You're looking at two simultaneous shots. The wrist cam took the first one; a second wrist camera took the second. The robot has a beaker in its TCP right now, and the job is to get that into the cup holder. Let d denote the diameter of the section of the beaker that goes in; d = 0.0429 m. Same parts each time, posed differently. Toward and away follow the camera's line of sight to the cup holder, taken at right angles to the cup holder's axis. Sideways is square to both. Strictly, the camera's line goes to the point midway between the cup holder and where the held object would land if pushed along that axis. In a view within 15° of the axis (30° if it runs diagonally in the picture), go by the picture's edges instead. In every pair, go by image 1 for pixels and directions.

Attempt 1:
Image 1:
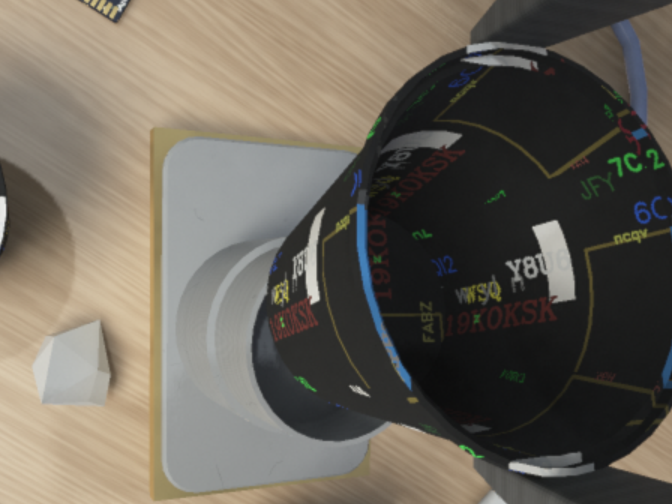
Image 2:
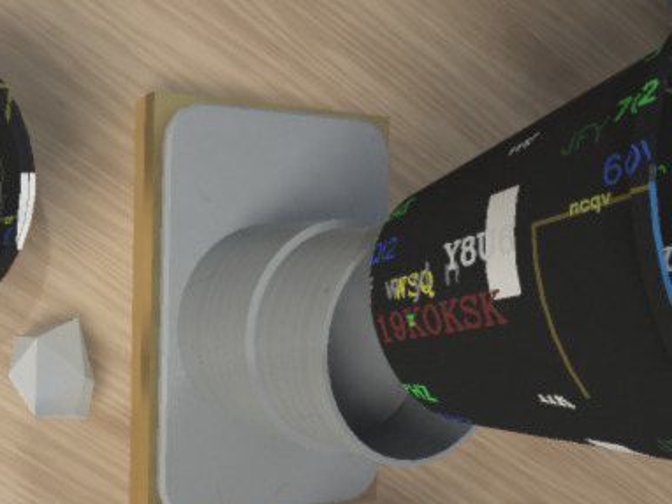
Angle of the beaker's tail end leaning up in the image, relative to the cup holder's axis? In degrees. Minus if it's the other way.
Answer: 11

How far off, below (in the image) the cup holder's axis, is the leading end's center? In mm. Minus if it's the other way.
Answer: -8.8

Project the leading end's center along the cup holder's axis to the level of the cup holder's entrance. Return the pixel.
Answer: (332, 303)

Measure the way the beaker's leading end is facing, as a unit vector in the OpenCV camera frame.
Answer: [-0.39, 0.13, 0.91]

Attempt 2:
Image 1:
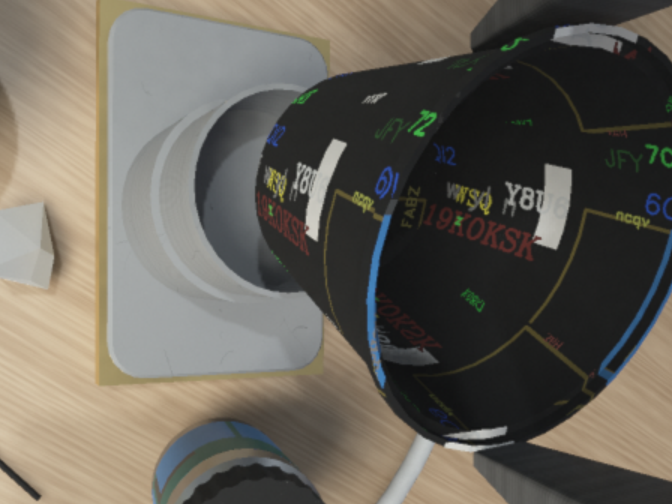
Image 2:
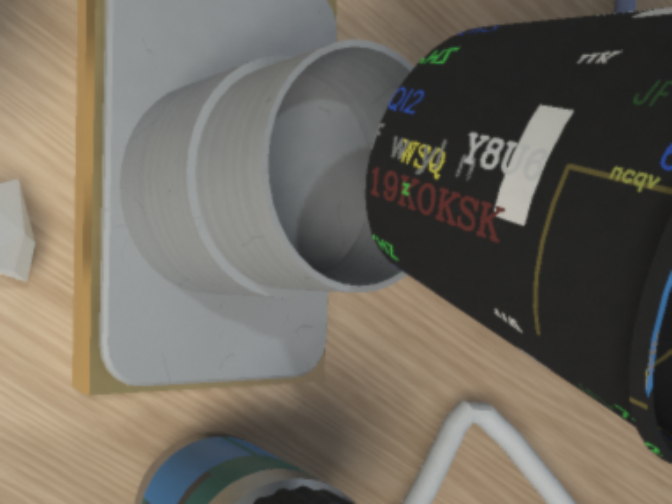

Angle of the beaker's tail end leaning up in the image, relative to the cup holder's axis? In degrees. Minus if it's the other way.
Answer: -18

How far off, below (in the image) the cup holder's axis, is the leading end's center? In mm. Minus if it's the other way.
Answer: 1.1

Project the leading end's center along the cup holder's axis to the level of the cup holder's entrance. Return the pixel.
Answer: (307, 193)

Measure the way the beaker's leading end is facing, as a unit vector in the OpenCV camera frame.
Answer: [-0.45, -0.36, 0.82]

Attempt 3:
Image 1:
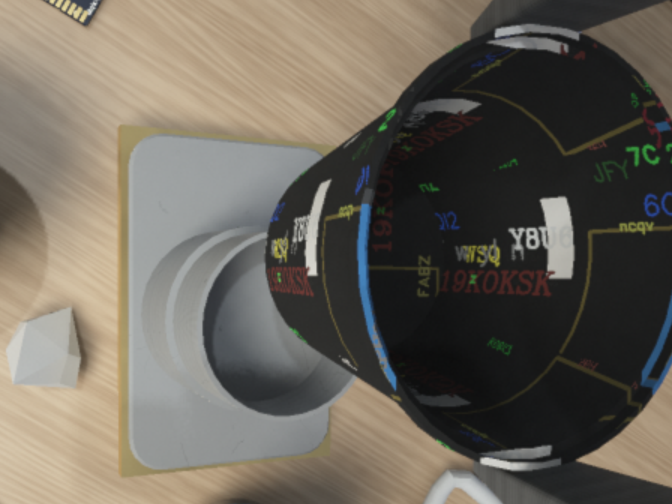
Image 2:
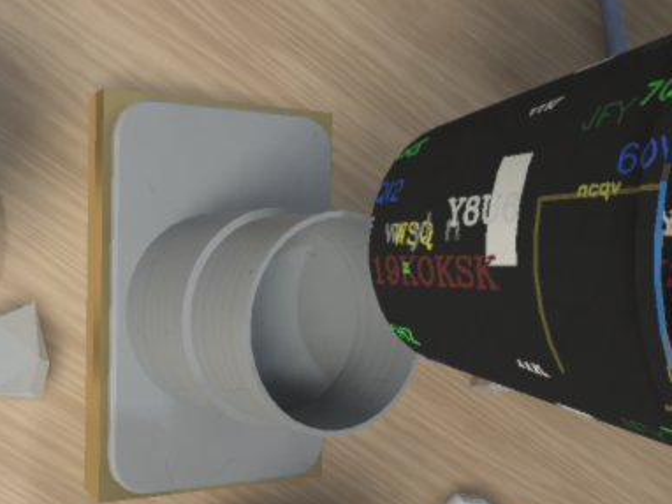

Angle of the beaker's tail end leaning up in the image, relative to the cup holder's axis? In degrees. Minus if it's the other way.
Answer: 0

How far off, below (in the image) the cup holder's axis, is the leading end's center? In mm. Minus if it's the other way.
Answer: -16.5

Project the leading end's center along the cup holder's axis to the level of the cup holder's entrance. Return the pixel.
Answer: (301, 259)

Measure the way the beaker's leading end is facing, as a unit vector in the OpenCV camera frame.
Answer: [-0.39, -0.07, 0.92]

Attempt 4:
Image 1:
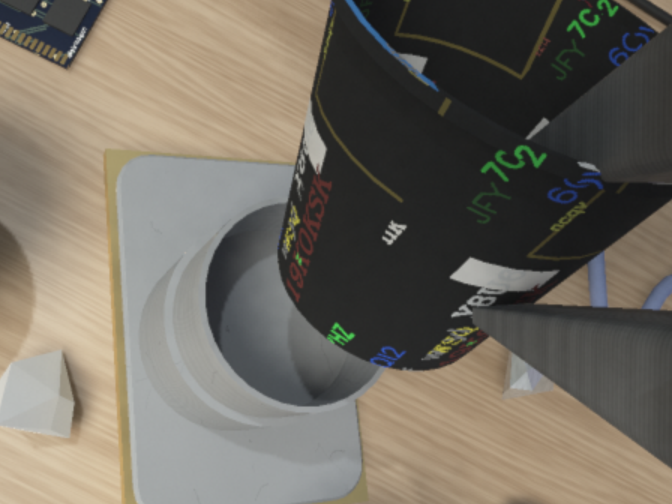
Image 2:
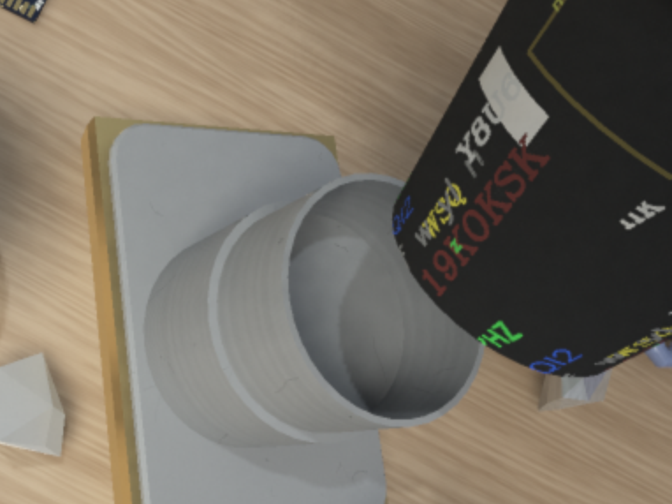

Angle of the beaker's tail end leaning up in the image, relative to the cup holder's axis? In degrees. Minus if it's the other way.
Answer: 25

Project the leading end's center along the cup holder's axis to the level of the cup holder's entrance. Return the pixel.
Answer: (336, 299)

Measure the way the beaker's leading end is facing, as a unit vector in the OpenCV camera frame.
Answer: [-0.30, 0.60, 0.74]
